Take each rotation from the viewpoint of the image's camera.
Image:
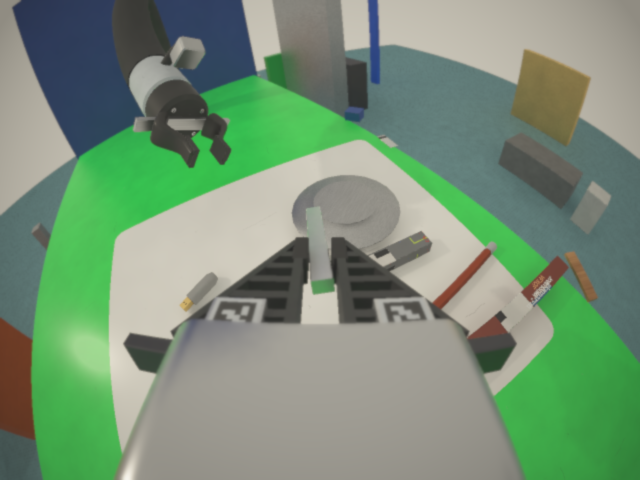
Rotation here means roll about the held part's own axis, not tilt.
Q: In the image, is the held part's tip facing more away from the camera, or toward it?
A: away
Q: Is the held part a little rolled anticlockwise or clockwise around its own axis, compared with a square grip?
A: anticlockwise
